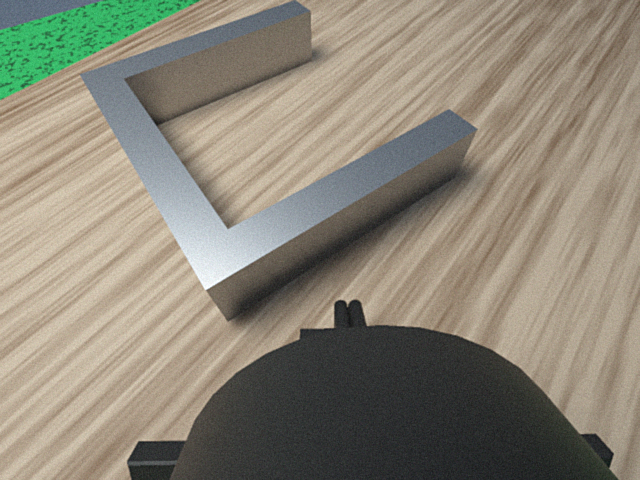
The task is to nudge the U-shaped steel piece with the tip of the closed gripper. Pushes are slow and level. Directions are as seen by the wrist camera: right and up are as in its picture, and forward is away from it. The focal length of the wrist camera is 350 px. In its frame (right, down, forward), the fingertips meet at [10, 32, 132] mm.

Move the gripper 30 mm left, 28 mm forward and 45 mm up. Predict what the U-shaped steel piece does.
It slides along with almost no turn.
